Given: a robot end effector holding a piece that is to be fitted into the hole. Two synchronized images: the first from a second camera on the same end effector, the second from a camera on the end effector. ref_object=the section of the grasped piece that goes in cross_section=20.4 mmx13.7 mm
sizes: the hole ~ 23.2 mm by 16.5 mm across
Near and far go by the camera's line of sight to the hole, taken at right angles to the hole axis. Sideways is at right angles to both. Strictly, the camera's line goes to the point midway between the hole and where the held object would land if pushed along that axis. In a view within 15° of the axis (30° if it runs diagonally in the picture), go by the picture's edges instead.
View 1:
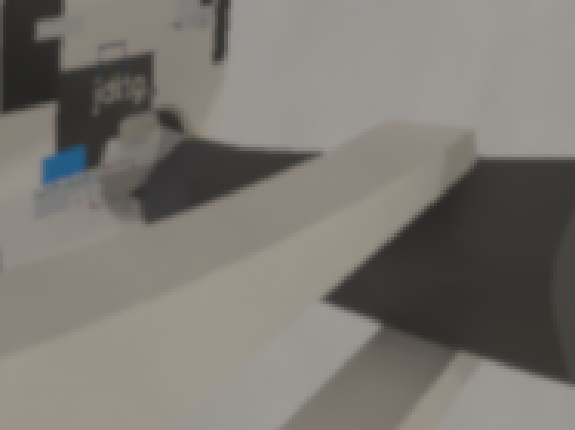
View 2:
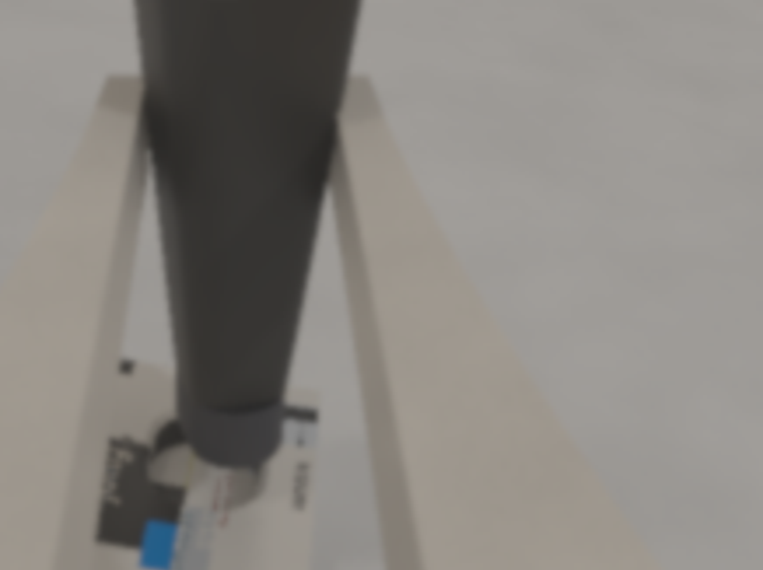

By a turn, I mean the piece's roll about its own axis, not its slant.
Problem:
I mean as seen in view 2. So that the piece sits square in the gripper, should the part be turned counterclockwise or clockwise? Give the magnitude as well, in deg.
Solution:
Clockwise, 16.0°
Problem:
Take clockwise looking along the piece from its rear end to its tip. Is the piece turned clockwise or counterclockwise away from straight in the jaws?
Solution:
Counterclockwise
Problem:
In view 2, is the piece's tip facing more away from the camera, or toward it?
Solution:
Away
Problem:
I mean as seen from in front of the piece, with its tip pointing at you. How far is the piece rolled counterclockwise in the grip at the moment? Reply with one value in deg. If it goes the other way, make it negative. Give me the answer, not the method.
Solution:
-16.0
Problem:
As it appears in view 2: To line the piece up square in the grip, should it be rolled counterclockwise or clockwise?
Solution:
Clockwise
